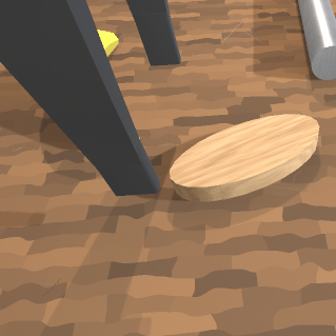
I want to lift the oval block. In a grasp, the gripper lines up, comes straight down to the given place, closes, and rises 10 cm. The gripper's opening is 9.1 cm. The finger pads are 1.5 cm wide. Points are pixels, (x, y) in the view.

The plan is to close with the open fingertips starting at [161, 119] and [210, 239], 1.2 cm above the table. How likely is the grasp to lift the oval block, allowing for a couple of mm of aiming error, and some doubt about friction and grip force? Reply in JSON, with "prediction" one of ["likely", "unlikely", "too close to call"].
{"prediction": "too close to call"}
